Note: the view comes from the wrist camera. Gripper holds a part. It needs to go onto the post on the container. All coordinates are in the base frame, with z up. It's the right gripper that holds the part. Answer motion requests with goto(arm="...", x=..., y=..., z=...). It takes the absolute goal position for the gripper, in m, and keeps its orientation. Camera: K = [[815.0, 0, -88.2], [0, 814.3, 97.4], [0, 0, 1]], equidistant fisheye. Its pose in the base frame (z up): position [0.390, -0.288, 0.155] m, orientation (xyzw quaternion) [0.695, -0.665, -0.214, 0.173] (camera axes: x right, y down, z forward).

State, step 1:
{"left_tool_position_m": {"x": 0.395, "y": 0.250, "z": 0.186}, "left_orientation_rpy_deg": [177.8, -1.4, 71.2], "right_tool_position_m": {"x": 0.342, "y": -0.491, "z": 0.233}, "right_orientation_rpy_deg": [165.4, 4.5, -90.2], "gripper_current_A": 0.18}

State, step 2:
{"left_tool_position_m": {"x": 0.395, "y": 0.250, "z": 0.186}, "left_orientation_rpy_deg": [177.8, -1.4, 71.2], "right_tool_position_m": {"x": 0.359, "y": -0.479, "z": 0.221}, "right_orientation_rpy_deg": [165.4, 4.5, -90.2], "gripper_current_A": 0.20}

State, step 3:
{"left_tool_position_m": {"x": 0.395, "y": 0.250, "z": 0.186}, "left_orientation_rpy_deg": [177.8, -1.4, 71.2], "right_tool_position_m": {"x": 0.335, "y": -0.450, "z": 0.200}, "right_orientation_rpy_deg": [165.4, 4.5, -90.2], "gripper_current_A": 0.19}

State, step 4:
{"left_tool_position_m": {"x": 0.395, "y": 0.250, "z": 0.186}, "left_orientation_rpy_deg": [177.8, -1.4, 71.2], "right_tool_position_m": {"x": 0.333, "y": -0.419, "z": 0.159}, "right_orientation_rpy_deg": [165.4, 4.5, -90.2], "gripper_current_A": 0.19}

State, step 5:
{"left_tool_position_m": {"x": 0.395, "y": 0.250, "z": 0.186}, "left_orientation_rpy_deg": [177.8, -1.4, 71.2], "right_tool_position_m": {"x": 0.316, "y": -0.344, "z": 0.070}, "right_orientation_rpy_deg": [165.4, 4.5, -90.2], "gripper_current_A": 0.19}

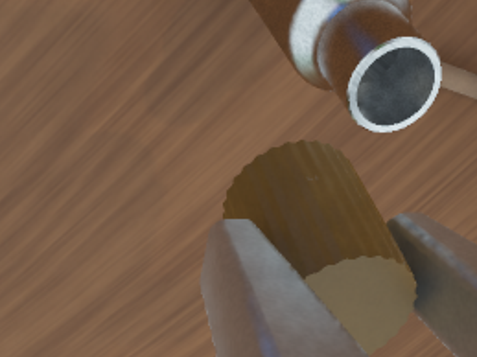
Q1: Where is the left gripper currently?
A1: {"x": 0.395, "y": 0.250, "z": 0.186}
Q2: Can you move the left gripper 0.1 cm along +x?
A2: goto(arm="left", x=0.396, y=0.250, z=0.186)
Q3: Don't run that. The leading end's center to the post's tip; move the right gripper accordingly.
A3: goto(arm="right", x=0.337, y=-0.357, z=0.069)
